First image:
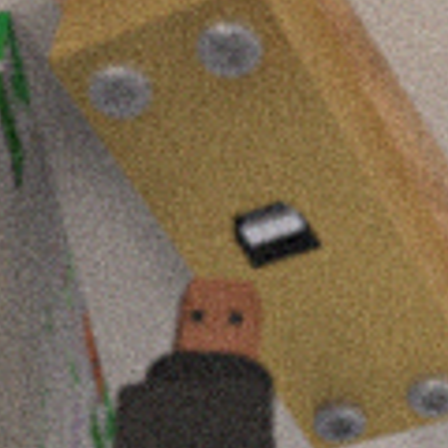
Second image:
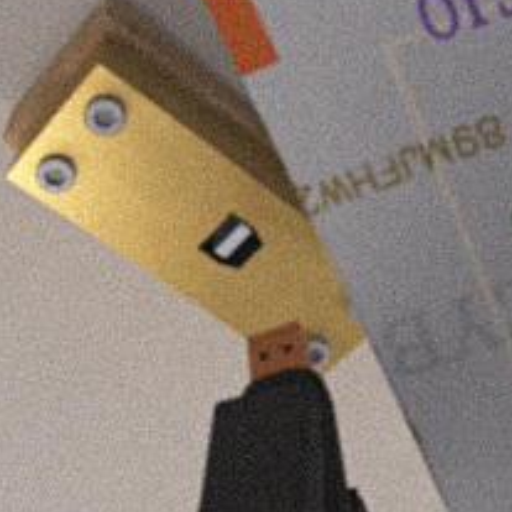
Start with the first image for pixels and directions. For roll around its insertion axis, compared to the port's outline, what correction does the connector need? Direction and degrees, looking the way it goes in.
Counterclockwise 27.9°
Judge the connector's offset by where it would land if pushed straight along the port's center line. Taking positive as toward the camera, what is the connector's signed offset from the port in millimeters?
+7.4 mm
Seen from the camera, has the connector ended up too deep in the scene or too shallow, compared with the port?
Too shallow
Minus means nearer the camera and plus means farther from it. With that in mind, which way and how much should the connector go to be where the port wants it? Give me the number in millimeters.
+7.4 mm
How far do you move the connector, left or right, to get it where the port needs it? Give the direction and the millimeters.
4.4 mm right
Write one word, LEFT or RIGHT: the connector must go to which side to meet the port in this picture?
RIGHT
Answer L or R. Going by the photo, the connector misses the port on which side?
L
